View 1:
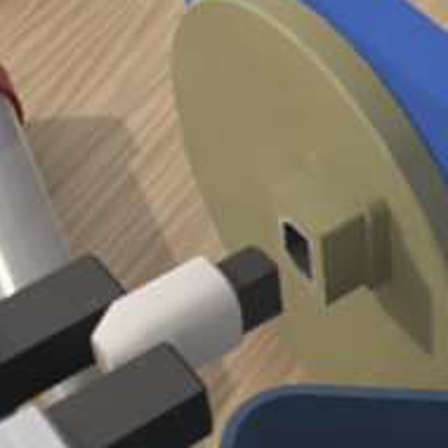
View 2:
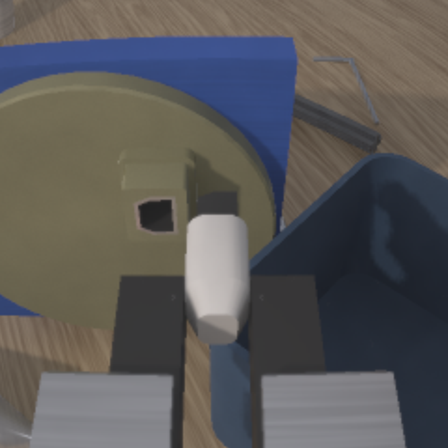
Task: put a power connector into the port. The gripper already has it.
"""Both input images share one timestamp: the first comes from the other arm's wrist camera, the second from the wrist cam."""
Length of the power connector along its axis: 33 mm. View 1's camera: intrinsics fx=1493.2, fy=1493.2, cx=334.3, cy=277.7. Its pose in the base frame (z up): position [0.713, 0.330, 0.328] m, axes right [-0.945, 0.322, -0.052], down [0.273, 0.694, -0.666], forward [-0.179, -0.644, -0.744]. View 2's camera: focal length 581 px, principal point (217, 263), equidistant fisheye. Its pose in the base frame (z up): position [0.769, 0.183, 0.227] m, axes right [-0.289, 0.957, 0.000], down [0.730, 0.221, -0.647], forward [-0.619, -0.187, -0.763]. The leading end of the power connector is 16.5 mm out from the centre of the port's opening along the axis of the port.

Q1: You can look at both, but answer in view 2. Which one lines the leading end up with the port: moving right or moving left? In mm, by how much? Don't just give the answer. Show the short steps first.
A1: Leading end at (217, 210), port at (156, 216)
Gap along the axis ≈ 16.5 mm
Pushed straight in, it lands at (217, 164)
Its miss has a component of 58.0 px right
Scale that way ≈ 3.81 px/mm
Offset = 58.0 / 3.81 = 15.2 mm
Answer: 15.2 mm left

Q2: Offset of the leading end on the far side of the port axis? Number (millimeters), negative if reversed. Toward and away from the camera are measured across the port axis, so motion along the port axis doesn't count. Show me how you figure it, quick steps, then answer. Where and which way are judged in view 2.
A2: View 2: leading end at (217, 210), port at (156, 216)
View 1: leading end at (267, 274), port at (297, 248)
Let g be the gap along the axis, d the offset away from view 2's camera, and s the offset to the right in view 2
s ≈ 15.2 mm
In view 2 it looks -2.8 mm out along the axis: 0.71 g + 0.7 d - 0.05 s = -2.8
In view 1 it looks 6.8 mm out along the axis: 0.94 g + 0.29 d - 0.2 s = 6.8
Solving: g = 16.5 mm, d = -19.7 mm
Answer: -19.7

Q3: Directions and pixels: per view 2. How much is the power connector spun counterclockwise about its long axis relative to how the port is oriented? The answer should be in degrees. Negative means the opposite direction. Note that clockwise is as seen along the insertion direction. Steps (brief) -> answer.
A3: Across its leading end, its midline runs from (197, 210) to (236, 210)
Matched to the port, that would run from (197, 210) to (236, 210)
So it's rolled about 0°
Answer: 0
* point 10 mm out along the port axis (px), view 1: (255, 272)
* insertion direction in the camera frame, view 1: [0.81, -0.46, 0.36]
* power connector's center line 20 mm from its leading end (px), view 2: (217, 277)
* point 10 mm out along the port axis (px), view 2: (153, 243)
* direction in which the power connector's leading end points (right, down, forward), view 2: [0.00, -0.76, 0.65]
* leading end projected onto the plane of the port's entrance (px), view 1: (343, 232)
